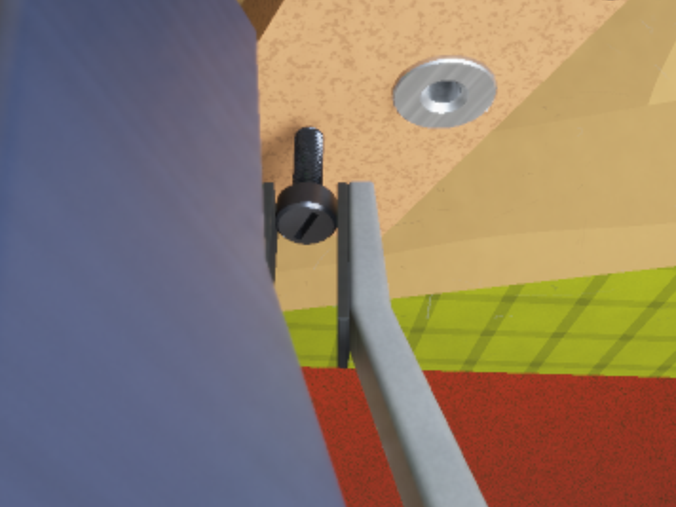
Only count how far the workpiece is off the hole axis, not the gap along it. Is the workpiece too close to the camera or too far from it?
Too far

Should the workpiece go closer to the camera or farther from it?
Closer

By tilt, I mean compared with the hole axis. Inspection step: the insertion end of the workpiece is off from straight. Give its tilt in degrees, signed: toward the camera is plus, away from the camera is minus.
-10°

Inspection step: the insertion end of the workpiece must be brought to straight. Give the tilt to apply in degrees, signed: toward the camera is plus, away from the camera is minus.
10°

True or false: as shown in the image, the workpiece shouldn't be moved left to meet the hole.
True

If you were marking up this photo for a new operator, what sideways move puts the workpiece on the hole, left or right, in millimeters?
Right, 27.5 mm

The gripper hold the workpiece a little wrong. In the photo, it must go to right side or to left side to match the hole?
Right side
